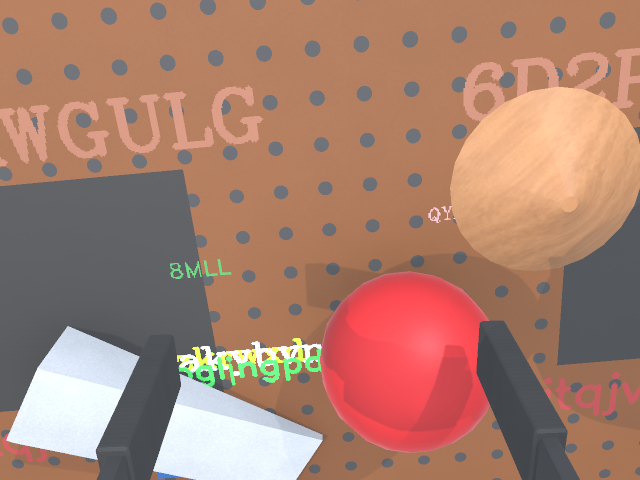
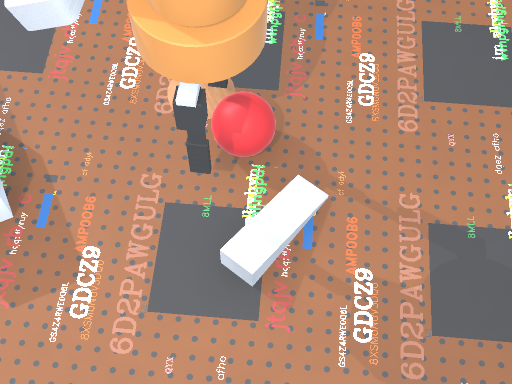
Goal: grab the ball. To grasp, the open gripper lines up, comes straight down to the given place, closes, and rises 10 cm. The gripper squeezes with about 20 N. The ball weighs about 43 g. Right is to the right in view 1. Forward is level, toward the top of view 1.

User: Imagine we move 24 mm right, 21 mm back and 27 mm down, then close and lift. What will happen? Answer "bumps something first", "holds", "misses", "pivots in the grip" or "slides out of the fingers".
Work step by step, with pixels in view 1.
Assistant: Open fingertips: (284, 366) and (527, 355)
Their height above the table: 27 mm
Way in: clear.
The fingers overlap it by 25 mm from their tips.
Width at the pads: 51 mm
Once gripped, the pads press on it about 10° from head-on.
Weight: about 43 g
Center of mass: (408, 359), 0 mm horizontally from the middle of where it's gripped
The pads can hold that.
Answer: holds
